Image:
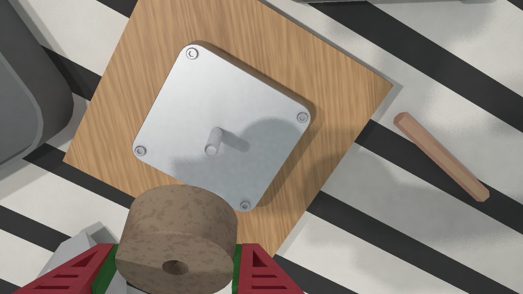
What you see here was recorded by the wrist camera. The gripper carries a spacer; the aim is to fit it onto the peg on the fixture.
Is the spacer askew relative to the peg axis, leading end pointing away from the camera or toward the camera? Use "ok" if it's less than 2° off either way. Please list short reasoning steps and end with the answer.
Leading end at [184, 220]
10 mm back along its center line: [179, 247]
If it were straight, that would be at [178, 238]
The difference has a component of 10.4 px away from the camera
At about 2.94 px/mm, that's 10.4 / 2.94 = 3.5 mm
Its back end leans asin(3.5 / 10) = 20° that way, so its leading end points toward the camera
=> Toward

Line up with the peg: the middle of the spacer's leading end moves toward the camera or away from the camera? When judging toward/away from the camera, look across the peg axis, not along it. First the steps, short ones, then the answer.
Leading end at [184, 220], peg at [211, 150]
Gap along the axis ≈ 70.9 mm
Pushed straight on, it lands at [209, 144]
Its miss has a component of 5.3 px toward the camera
Scale that way ≈ 2.01 px/mm
Offset = 5.3 / 2.01 = 2.6 mm
=> Away

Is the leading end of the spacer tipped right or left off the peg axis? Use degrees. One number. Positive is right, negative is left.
-6

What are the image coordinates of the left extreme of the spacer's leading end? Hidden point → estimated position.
[129, 209]

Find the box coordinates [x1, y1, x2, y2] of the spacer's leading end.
[129, 183, 237, 252]

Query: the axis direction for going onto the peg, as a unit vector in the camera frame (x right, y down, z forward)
[0.00, -0.34, 0.94]

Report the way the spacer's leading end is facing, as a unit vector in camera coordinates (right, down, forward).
[0.01, -0.66, 0.75]
